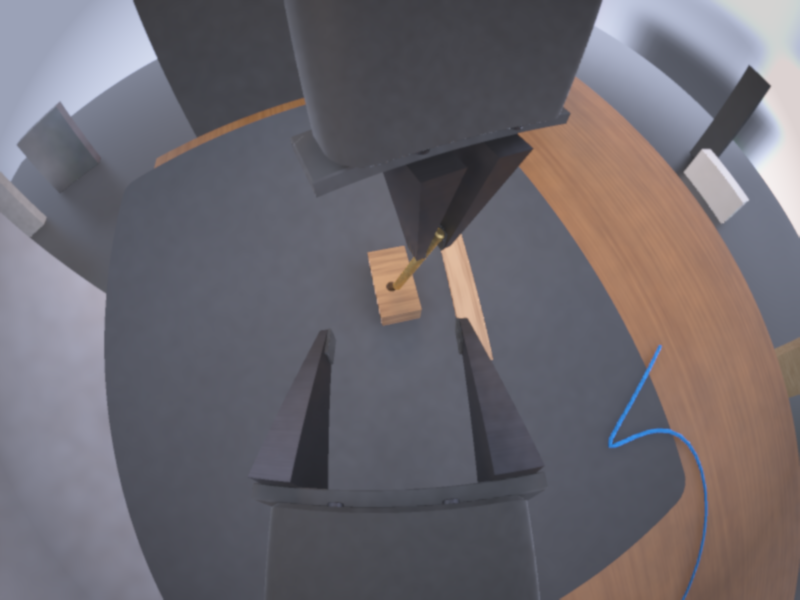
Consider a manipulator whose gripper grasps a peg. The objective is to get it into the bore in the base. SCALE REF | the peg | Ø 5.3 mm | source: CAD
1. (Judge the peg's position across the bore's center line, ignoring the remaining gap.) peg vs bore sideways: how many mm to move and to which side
3 mm, left
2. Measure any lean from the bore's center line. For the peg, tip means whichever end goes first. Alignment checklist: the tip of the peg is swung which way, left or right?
left
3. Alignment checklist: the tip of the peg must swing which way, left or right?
right
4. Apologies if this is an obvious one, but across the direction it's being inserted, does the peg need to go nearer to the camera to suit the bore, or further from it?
further
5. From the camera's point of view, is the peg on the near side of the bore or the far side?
The near side.
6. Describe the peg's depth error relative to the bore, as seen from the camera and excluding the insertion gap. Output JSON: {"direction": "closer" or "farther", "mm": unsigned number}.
{"direction": "closer", "mm": 2}
